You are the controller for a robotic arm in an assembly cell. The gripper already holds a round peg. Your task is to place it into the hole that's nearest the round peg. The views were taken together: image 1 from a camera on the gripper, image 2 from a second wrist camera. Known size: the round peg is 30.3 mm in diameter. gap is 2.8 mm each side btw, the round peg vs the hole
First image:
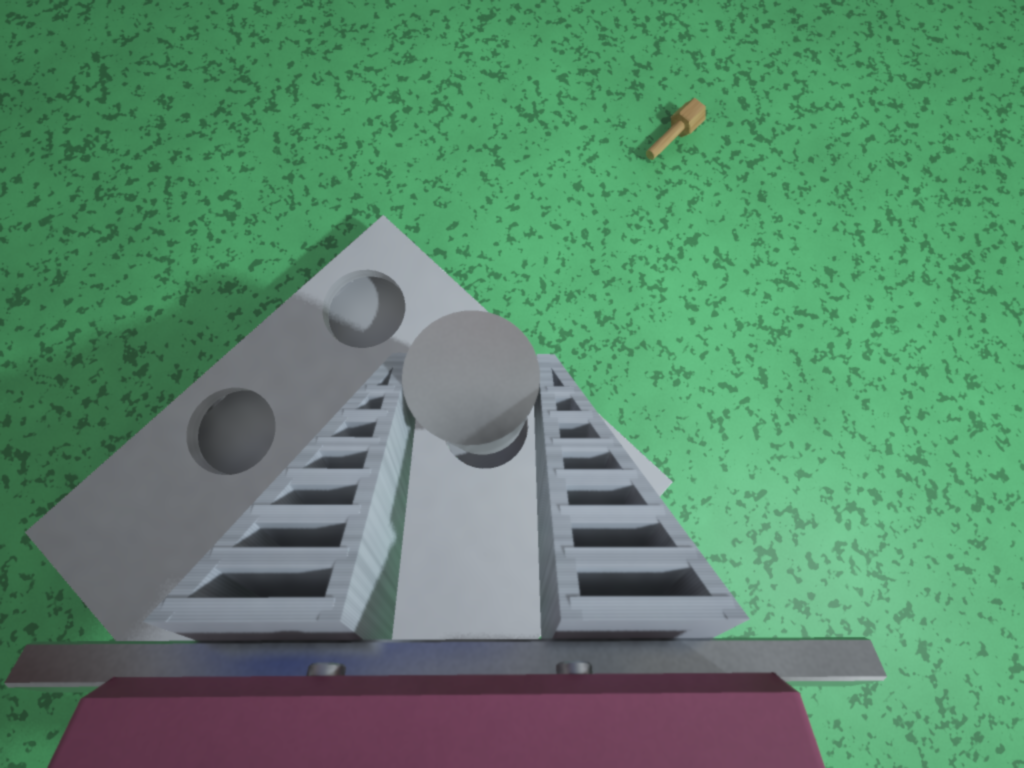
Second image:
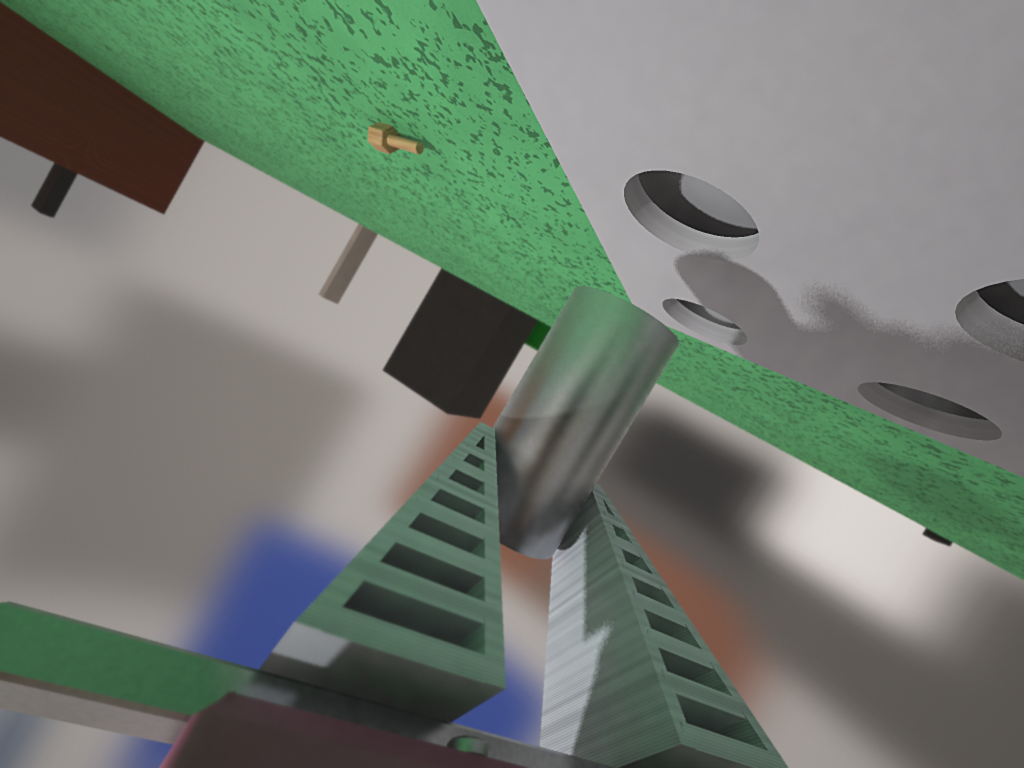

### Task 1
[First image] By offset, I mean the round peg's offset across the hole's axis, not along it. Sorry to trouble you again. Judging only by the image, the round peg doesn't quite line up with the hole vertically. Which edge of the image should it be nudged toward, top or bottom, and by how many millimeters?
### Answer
Bottom, 1.9 mm
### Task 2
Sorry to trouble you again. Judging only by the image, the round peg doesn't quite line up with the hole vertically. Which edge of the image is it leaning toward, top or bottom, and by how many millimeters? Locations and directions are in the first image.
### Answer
Top, 1.9 mm
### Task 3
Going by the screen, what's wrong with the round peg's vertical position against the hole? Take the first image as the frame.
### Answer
It's high
